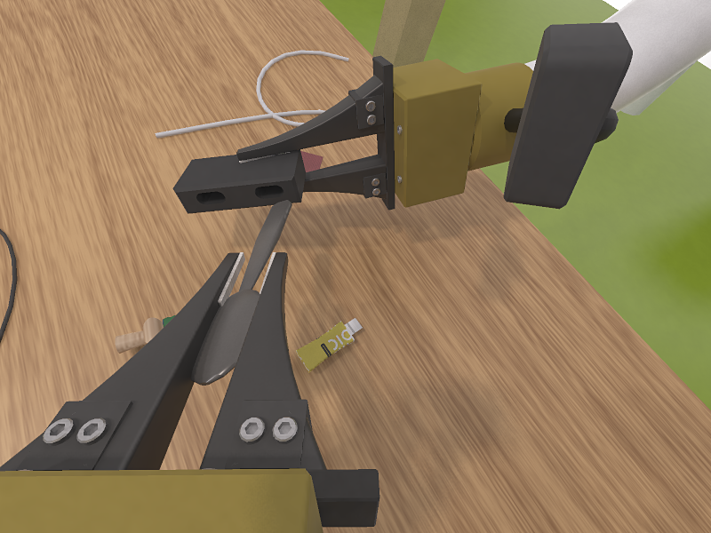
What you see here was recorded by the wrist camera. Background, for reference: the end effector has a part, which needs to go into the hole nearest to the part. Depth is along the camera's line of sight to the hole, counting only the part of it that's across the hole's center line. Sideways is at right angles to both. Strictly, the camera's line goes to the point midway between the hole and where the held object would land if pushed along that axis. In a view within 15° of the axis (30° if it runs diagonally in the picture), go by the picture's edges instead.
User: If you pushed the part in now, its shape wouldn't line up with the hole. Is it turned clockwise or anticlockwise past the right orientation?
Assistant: It's turned anticlockwise past it.
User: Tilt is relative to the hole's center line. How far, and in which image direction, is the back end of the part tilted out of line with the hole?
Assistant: 6° to the left
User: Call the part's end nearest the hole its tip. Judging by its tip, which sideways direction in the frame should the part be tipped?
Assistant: Left
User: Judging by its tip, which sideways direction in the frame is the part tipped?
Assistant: Right
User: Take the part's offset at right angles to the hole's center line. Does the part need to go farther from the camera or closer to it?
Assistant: Closer to the camera, by 2 mm.
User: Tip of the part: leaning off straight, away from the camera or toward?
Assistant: Away
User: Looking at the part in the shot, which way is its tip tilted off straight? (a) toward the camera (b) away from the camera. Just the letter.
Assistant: b
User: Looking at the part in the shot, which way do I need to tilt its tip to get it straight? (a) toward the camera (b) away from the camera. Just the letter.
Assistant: a
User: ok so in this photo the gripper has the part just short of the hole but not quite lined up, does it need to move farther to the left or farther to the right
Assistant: farther to the left
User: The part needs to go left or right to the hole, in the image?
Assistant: Left
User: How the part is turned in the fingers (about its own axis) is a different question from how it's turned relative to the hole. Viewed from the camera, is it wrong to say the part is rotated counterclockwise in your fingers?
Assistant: No
